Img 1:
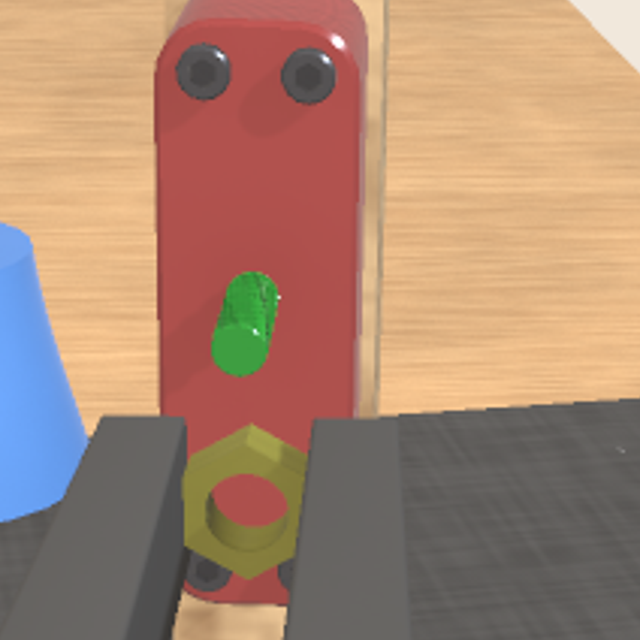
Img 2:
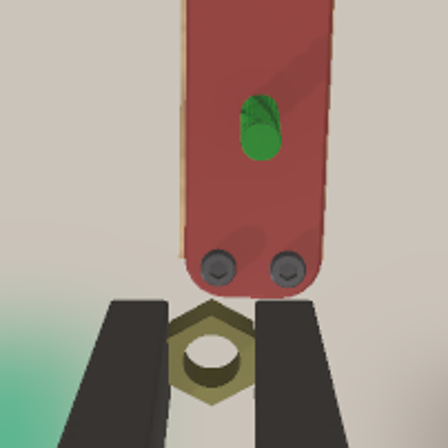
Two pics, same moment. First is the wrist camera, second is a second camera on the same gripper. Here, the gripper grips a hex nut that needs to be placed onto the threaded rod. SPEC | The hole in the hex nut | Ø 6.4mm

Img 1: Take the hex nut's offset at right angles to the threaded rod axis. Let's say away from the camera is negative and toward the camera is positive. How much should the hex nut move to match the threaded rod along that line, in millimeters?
-10 mm
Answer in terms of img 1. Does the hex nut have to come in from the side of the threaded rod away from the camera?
No
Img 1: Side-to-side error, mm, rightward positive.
4 mm
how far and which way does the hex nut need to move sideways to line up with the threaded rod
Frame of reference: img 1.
4 mm left
